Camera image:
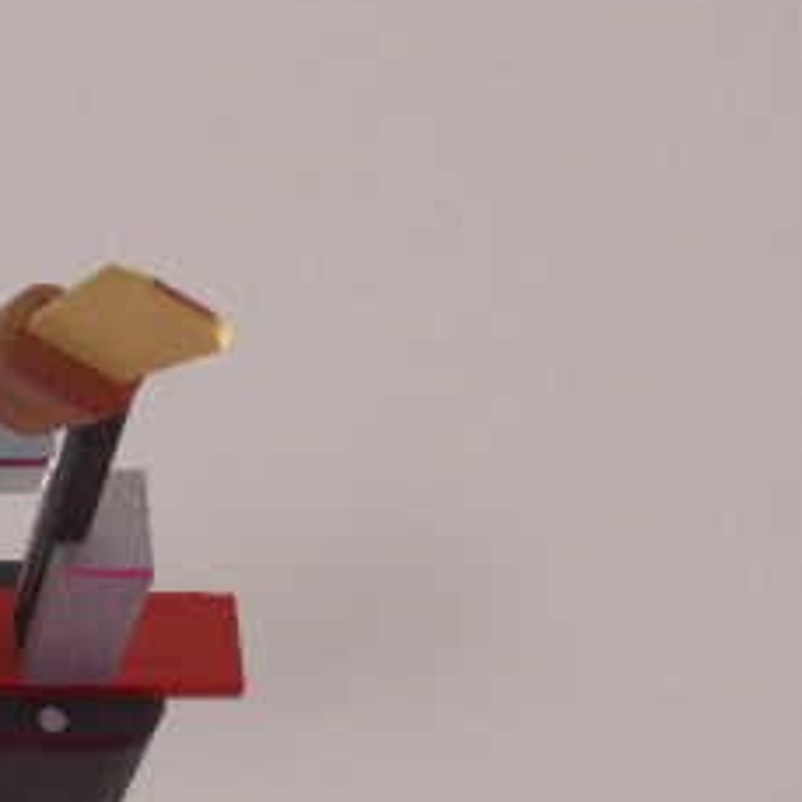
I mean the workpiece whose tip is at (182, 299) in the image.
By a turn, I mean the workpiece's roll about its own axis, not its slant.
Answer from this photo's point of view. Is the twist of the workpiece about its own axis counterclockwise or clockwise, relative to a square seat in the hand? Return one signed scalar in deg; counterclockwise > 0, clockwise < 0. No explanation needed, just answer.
-29
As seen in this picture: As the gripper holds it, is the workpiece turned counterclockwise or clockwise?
clockwise
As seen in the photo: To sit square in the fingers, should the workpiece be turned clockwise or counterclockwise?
counterclockwise
